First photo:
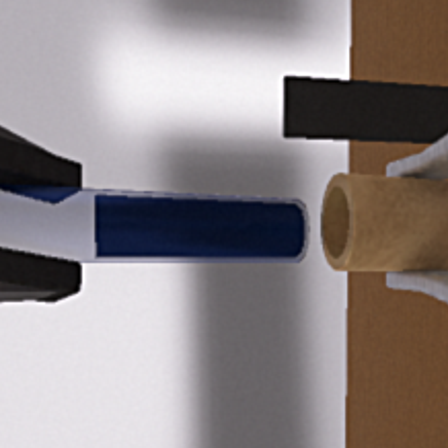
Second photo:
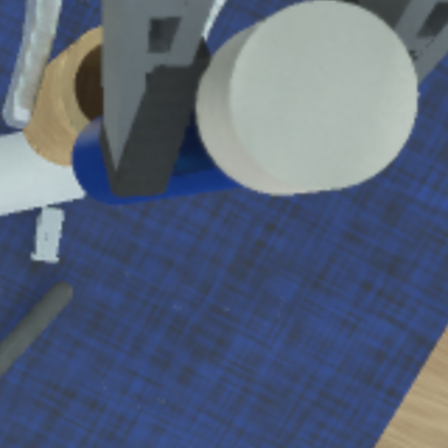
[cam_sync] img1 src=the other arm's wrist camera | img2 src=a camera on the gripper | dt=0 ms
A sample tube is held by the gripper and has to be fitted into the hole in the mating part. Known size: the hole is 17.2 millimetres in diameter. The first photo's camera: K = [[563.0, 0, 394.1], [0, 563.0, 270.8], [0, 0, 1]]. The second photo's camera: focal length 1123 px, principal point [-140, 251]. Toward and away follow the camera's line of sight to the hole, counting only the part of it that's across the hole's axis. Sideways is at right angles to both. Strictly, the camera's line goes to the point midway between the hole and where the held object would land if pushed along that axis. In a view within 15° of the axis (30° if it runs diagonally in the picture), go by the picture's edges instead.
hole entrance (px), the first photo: [335, 222]
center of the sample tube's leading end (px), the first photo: [301, 230]
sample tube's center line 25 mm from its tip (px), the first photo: [197, 228]
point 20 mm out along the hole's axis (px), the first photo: [249, 219]
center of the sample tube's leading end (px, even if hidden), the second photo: [115, 159]
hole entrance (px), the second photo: [121, 86]
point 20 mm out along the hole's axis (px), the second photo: [153, 68]
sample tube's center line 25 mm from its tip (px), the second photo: [157, 146]
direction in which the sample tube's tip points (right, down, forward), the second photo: [-0.03, 0.00, 1.00]
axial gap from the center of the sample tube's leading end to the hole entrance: 4.4 mm
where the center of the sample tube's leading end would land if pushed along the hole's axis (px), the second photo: [109, 161]
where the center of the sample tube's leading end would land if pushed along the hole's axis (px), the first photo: [317, 231]

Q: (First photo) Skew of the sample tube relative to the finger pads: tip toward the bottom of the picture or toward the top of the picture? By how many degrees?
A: 0 degrees

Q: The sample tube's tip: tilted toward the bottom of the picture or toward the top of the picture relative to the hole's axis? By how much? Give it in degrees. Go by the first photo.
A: 0 degrees

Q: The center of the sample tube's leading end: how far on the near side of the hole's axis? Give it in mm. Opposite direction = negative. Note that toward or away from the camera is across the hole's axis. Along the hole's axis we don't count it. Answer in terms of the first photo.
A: -13.4

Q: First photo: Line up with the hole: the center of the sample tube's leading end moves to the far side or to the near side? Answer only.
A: near side

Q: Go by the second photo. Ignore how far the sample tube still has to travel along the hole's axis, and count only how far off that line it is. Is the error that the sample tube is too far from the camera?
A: No

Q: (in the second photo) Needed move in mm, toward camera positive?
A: -7.3 mm
